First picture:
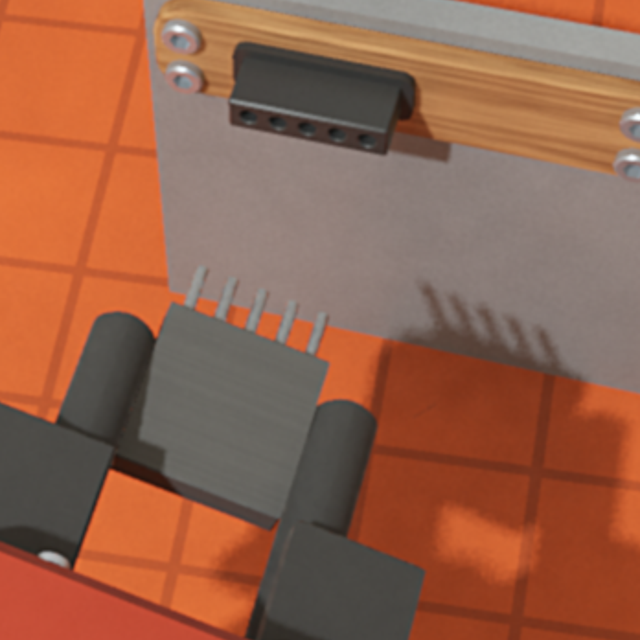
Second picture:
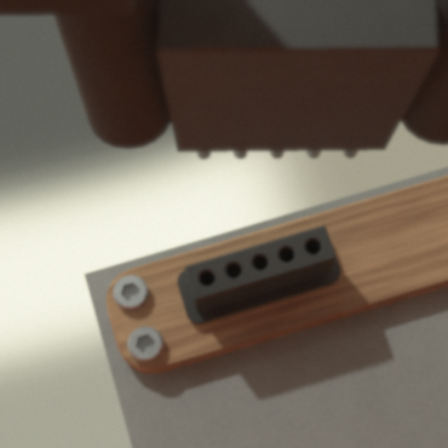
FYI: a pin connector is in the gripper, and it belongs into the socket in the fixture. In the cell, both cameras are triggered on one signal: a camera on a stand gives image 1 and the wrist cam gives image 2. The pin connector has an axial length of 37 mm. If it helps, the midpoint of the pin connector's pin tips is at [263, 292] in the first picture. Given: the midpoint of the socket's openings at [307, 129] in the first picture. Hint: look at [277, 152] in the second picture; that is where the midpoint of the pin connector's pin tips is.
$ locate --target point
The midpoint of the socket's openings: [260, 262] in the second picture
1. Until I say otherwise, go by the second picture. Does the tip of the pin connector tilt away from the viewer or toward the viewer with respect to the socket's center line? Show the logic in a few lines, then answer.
If it were straight, the pin connector would be seen about 24° from end-on
It's seen about 20° from end-on
Its rear end leans 24 - 20 = 4° toward the viewer, so its tip points away from the viewer
=> away
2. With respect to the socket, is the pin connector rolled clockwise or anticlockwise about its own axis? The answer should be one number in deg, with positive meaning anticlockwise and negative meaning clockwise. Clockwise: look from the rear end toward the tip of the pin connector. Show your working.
Across its tip, its midline runs from [197, 152] to [357, 151]
Matched to the socket, that would run from [200, 174] to [353, 129]
So it's rolled about 17° clockwise
=> -17
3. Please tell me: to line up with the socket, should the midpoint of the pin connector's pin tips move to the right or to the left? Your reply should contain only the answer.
left
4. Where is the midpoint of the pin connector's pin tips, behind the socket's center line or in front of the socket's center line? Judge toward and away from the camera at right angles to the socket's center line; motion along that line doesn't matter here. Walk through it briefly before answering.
The second picture: tip at [277, 152], socket at [260, 262]
The first picture: tip at [263, 292], socket at [307, 129]
Let g be the gap along the axis, d the offset away from the second picture's camera, and s the offset to the right in the second picture
s ≈ 0.6 mm
In the second picture it looks 15.4 mm out along the axis: 0.28 g + 0.96 d - 0.01 s = 15.4
In the first picture it looks 26.4 mm out along the axis: 0.8 g - 0.59 d + 0.12 s = 26.4
Solving: g = 36.8 mm, d = 5.3 mm
=> behind
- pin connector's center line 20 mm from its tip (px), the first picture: [225, 400]
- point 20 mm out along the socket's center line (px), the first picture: [275, 223]
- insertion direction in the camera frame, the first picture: [0.31, -0.79, 0.52]
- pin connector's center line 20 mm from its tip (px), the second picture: [286, 92]
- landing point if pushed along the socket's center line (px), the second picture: [267, 234]
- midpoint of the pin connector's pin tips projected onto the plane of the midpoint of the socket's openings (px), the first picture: [322, 114]
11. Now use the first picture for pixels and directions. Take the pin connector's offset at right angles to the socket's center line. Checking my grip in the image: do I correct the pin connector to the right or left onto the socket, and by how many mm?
Left, 1.7 mm
